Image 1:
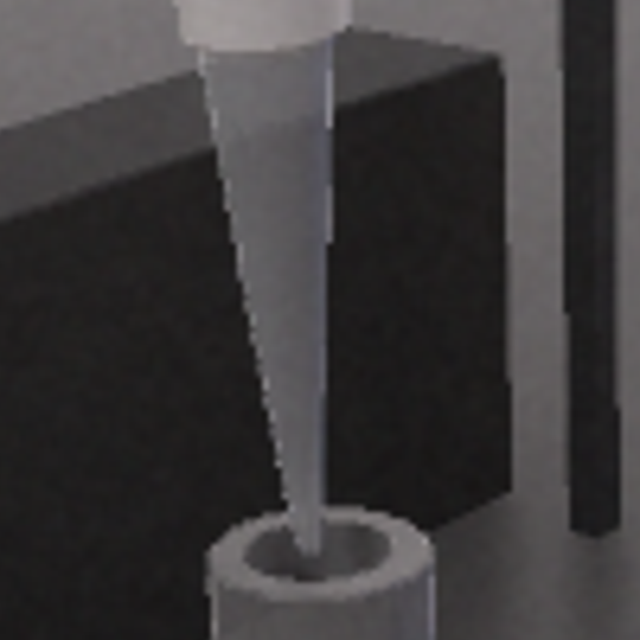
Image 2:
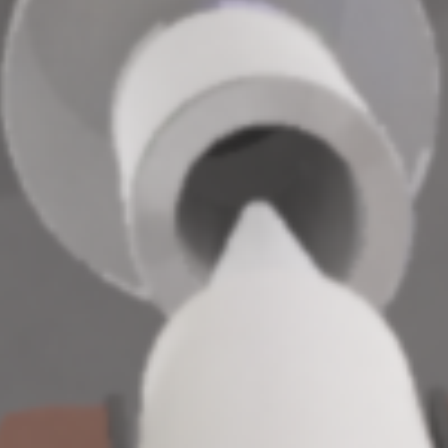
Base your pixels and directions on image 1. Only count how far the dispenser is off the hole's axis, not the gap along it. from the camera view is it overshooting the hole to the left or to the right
to the left

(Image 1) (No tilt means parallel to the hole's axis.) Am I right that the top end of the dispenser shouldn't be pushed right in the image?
No

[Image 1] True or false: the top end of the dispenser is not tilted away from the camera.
True
